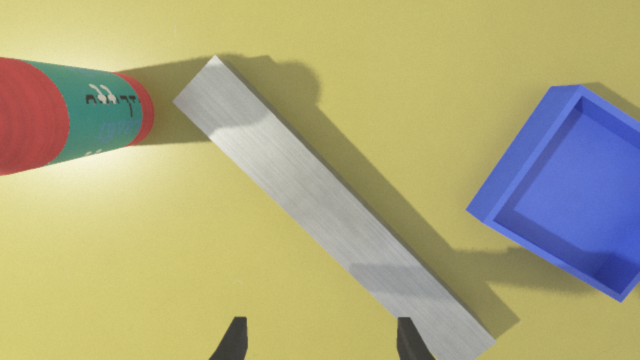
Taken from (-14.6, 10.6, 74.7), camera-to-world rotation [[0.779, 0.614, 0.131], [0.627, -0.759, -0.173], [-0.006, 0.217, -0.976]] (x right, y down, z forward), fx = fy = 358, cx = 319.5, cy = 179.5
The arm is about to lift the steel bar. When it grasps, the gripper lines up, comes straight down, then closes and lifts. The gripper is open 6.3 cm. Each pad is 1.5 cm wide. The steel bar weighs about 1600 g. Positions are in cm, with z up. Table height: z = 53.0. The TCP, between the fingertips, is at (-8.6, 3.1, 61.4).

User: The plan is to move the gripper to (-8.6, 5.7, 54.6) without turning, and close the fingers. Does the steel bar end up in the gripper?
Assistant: No

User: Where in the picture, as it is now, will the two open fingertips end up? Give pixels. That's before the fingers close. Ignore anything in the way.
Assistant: (297, 231) and (403, 231)
